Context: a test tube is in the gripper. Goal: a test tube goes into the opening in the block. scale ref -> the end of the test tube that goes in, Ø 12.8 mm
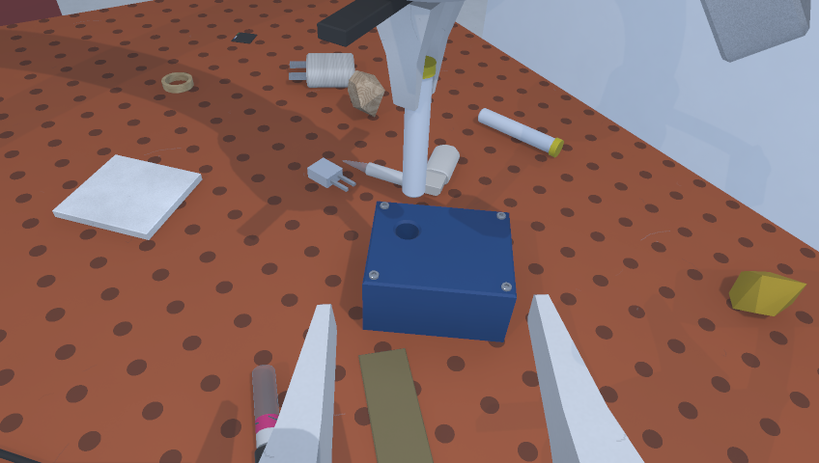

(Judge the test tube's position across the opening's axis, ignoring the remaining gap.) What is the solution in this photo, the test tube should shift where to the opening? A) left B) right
A
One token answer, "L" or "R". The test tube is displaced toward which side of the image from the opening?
R
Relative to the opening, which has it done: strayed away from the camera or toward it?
away
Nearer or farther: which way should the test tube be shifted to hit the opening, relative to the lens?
Nearer
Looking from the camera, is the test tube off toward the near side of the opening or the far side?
Far side
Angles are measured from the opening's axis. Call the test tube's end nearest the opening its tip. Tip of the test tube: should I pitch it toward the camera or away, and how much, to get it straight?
Away, 3°
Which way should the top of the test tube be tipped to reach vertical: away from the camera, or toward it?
toward
